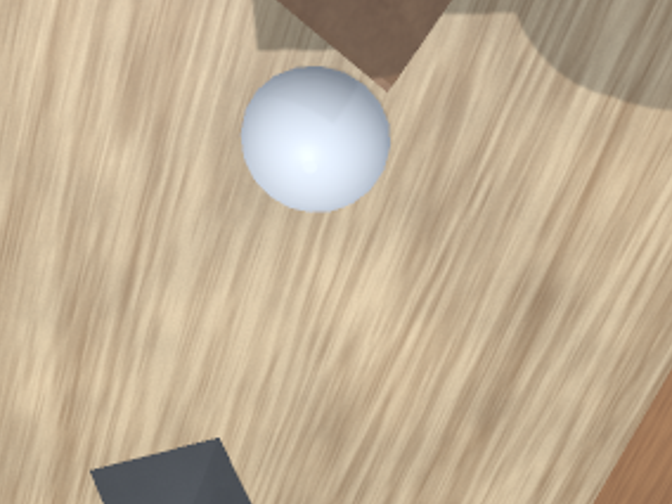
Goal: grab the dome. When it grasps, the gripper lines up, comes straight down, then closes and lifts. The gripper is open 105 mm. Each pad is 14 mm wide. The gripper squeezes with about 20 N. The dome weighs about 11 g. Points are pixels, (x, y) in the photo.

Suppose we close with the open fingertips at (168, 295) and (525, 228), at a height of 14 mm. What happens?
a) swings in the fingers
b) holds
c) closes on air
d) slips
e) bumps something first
c
